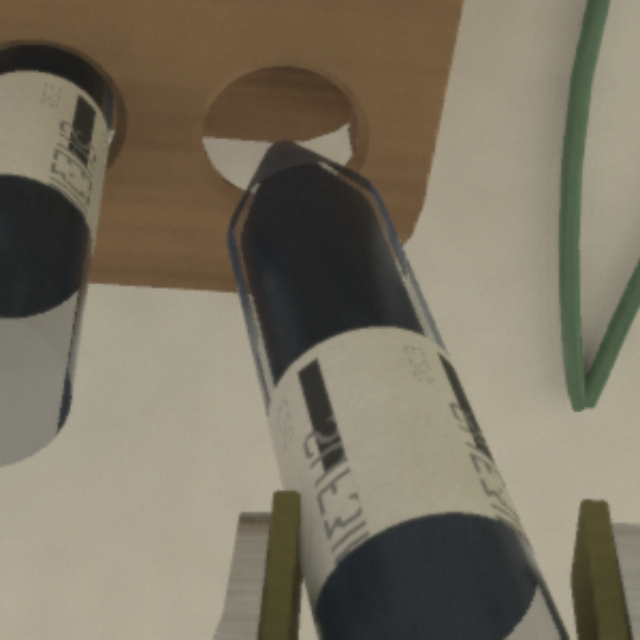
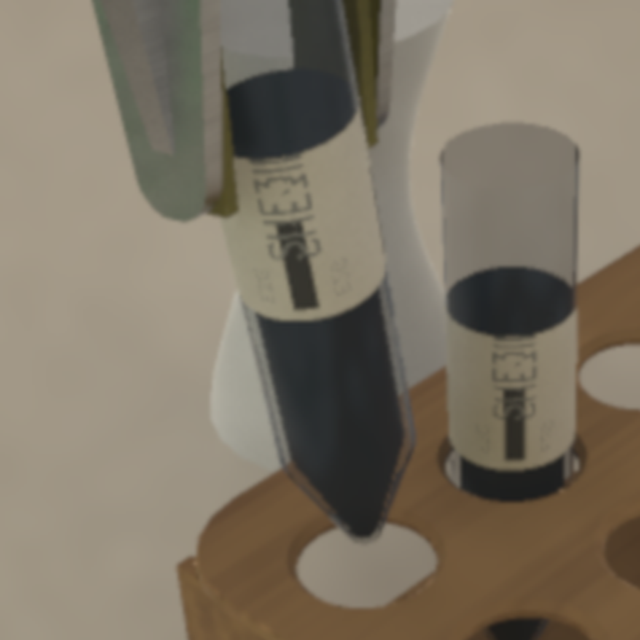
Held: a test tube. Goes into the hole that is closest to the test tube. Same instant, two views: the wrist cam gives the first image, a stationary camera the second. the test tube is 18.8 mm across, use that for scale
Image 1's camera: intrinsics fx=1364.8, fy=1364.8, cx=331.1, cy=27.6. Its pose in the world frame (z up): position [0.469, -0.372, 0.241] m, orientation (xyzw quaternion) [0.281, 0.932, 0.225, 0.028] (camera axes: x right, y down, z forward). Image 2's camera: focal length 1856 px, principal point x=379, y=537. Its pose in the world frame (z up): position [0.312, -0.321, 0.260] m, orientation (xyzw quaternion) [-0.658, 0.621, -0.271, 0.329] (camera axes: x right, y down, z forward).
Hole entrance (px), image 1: x=281, y=140
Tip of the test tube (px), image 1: x=283, y=156
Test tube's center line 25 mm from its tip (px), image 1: x=321, y=274
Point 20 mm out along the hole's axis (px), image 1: x=288, y=228
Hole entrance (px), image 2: x=366, y=554
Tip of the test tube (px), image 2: x=365, y=532
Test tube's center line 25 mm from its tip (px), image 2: x=337, y=400
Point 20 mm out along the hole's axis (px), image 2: x=357, y=442
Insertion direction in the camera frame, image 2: [0.05, 0.77, 0.64]
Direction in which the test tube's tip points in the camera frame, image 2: [0.14, 0.70, 0.70]
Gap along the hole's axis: 4 mm
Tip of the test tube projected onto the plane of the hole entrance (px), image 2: x=366, y=555
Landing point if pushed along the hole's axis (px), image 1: x=281, y=138

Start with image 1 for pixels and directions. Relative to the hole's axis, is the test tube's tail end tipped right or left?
Right

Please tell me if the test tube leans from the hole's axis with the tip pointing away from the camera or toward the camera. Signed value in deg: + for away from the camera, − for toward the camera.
-1.1

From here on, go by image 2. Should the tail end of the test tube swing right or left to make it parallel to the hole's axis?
Right
